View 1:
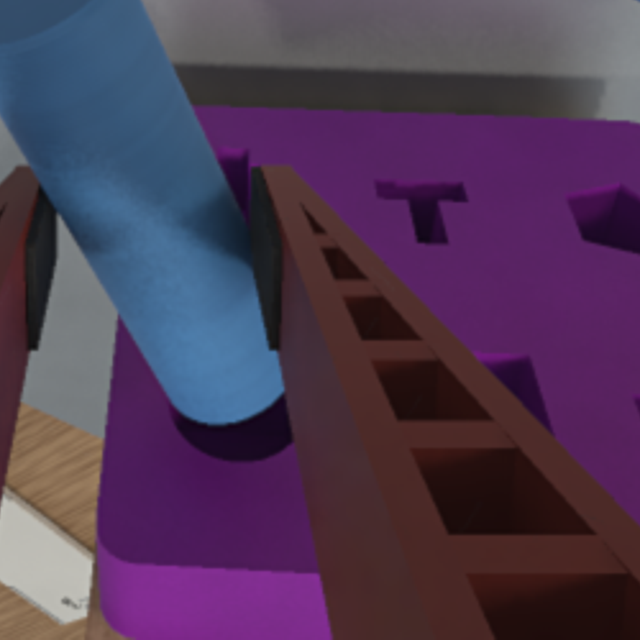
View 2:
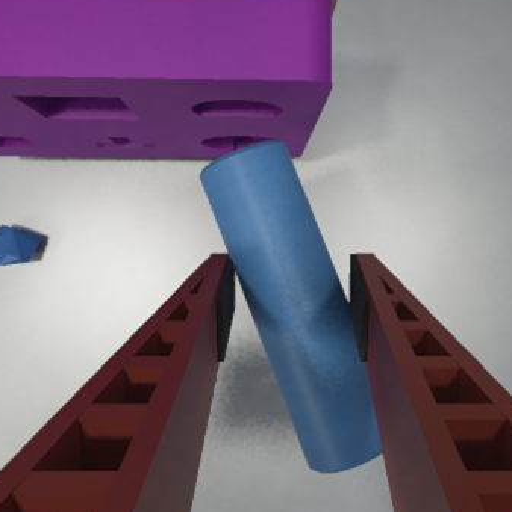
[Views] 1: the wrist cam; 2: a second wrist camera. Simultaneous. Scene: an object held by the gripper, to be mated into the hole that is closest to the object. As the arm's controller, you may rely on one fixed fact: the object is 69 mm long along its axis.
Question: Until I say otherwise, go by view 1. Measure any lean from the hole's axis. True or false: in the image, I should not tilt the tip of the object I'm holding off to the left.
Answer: False
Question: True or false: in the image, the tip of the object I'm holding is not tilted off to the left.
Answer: True
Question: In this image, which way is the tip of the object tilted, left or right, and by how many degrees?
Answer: Right, 21 degrees
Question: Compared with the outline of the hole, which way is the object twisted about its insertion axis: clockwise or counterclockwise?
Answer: It's twisted counterclockwise.
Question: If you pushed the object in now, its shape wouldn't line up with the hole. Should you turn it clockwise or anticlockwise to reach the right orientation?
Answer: Turn it clockwise.
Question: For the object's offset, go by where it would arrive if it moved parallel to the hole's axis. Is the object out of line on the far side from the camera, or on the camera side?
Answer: On the camera side, 2.2 mm.
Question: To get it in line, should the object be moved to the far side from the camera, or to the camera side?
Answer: To the far side from the camera, 2.2 mm.
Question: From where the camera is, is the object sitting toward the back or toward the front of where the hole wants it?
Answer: front
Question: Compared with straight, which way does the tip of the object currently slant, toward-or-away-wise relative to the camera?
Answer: Away from the camera
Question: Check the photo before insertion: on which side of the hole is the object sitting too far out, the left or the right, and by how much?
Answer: The left, 1.0 mm
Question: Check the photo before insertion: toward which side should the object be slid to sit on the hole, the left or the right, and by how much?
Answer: The right, 1.0 mm
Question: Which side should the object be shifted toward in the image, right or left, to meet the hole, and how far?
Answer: Right, 1.0 mm
